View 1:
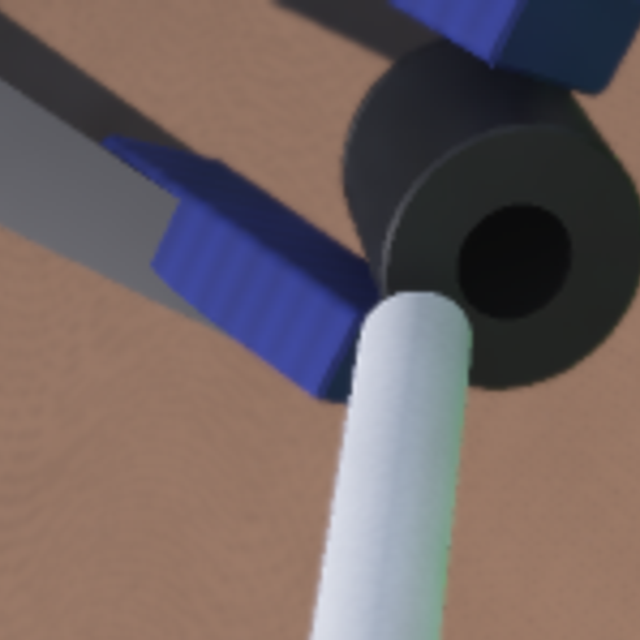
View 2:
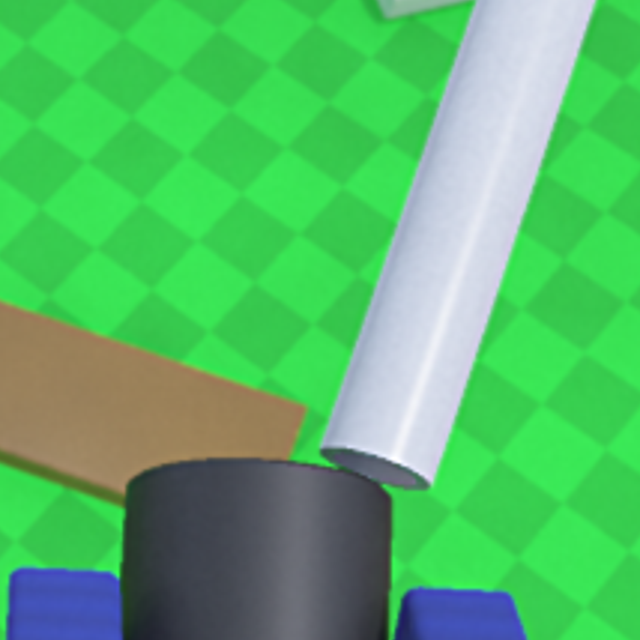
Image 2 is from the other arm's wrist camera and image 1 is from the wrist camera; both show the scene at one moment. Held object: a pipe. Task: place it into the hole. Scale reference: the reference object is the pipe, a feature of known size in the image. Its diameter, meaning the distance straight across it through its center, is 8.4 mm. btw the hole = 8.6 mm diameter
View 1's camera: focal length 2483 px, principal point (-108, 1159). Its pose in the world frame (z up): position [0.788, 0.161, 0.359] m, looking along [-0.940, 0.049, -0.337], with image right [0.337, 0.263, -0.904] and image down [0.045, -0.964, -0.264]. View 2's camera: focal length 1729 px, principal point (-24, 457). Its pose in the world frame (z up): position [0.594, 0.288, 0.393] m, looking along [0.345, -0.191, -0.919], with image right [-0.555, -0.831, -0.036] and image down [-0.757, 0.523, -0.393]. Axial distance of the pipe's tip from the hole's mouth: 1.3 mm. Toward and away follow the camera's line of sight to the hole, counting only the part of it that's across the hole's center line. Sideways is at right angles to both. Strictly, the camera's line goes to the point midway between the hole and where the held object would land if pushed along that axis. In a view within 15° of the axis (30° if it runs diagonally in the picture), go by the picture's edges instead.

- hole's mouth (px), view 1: (514, 262)
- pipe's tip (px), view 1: (415, 341)
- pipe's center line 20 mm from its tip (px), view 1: (395, 493)
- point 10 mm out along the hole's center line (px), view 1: (536, 305)
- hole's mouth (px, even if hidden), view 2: (258, 491)
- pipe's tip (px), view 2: (374, 468)
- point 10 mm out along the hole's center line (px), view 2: (264, 364)
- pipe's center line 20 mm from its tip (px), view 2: (459, 221)
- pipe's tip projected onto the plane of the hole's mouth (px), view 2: (373, 486)
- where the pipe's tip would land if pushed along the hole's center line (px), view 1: (413, 335)

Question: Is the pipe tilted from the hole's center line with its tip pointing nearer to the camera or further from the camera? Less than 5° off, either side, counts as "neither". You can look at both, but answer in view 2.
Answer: neither

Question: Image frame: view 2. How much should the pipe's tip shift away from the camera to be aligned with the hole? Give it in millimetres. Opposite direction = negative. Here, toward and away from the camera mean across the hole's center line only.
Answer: 2.8

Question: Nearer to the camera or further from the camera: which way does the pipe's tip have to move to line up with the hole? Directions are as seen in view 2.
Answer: further

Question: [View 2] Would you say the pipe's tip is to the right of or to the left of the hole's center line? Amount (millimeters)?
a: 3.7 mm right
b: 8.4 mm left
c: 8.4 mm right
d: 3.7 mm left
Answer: c

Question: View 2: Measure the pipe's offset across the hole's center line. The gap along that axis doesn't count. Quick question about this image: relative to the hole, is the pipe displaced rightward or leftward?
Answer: It's displaced rightward.

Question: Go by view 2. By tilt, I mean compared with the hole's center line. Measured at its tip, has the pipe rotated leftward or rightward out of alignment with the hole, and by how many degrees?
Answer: Leftward, 16°

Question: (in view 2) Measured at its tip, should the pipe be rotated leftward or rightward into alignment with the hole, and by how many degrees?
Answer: Rightward, 16°

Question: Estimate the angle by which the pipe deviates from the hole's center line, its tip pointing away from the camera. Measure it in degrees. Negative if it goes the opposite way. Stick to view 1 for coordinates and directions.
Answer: -6

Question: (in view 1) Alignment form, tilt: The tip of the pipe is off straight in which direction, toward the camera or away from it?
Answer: The tip is off straight by 6° toward the camera.

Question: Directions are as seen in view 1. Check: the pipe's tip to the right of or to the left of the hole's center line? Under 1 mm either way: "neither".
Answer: left

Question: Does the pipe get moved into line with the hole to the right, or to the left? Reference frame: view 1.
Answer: right

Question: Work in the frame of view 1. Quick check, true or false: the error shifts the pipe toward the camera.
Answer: False

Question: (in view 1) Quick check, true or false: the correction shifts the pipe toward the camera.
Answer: True
